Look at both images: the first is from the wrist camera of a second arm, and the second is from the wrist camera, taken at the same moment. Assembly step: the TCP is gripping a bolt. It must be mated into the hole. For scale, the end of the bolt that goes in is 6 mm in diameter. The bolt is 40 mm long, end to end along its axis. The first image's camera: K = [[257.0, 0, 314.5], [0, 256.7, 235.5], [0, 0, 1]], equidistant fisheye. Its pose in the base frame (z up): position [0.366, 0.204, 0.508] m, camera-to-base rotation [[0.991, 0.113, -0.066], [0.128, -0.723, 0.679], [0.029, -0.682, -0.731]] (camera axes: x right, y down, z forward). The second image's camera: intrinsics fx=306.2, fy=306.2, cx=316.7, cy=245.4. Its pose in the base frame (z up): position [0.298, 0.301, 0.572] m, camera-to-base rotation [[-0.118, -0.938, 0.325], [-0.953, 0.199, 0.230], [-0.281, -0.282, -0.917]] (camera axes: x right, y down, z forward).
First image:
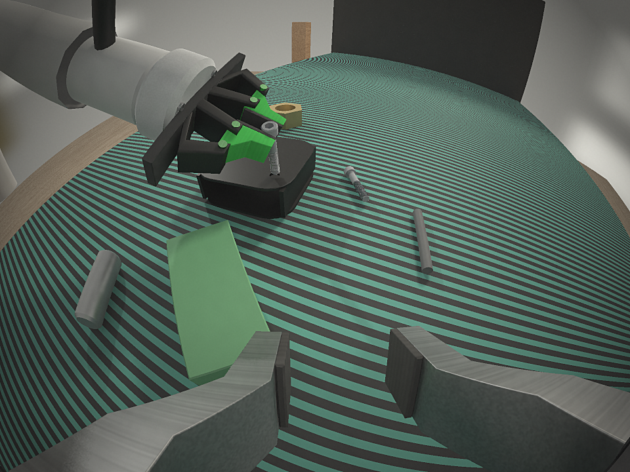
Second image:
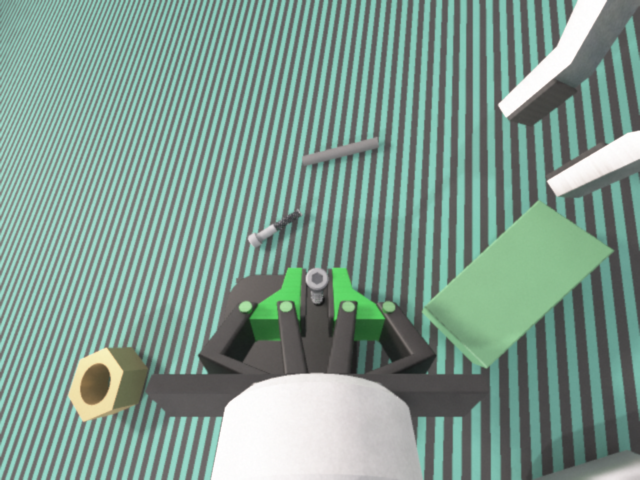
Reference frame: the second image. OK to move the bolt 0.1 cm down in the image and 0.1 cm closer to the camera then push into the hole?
No. Tilt the bolt's rear end 11° down in the image and 13° farther from the camera, pivoting on its leading end. Then make that move, and push it straight in.
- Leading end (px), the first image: (275, 171)
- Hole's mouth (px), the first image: (274, 174)
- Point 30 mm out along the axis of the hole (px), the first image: (271, 134)
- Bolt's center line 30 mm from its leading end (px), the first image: (270, 138)
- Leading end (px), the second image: (317, 298)
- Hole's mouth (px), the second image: (319, 300)
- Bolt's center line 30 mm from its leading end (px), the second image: (317, 284)
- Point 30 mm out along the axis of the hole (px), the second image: (300, 292)
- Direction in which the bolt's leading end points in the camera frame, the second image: [0.00, 0.37, 0.93]
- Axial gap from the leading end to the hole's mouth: 0.3 cm
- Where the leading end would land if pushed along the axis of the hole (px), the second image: (318, 298)
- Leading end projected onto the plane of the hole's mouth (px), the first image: (275, 174)

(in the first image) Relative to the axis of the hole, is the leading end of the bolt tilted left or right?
Right

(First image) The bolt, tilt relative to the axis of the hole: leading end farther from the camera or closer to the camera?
Farther

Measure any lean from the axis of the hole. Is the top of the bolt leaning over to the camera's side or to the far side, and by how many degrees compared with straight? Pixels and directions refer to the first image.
To the camera's side, 17 degrees.
